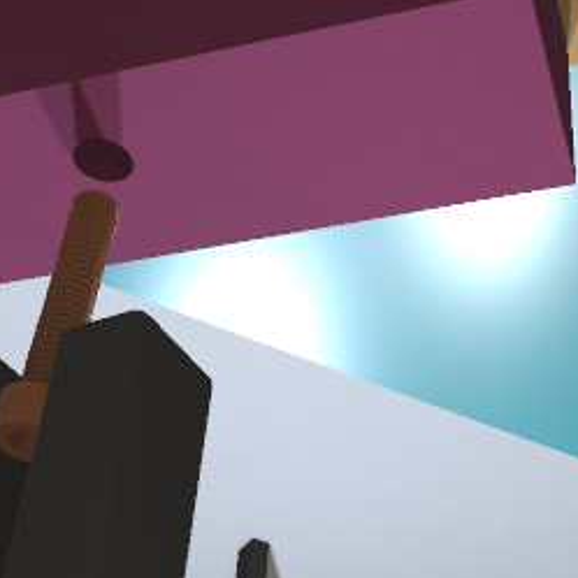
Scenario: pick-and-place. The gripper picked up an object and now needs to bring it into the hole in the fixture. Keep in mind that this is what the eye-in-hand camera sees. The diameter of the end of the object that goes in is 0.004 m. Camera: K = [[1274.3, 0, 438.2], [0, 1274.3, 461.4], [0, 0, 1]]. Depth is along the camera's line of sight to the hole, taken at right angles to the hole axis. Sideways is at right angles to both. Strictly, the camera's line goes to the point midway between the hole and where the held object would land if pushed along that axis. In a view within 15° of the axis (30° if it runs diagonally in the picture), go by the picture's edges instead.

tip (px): x=96, y=205
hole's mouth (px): x=103, y=160
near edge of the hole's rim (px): x=107, y=139
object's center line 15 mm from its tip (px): x=59, y=339
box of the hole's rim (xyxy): [72, 138, 133, 181]
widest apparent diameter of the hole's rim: 63 px
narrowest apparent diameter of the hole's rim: 41 px
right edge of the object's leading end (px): x=119, y=211
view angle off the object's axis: 47 degrees
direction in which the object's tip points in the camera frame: [0.05, -0.82, 0.57]
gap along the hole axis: 2.5 mm
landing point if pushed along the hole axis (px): x=101, y=183
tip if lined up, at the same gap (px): x=98, y=182
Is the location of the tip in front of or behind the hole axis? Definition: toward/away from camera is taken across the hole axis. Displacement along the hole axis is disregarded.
behind
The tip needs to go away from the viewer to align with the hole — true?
no
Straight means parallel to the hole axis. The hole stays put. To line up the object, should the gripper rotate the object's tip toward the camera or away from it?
Rotate the tip 2° toward the camera.
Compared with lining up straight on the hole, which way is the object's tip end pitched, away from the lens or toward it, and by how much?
Away from the lens, 2°
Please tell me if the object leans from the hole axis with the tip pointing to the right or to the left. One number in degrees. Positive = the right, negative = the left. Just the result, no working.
3
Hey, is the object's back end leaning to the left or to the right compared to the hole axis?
left
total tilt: 4 degrees
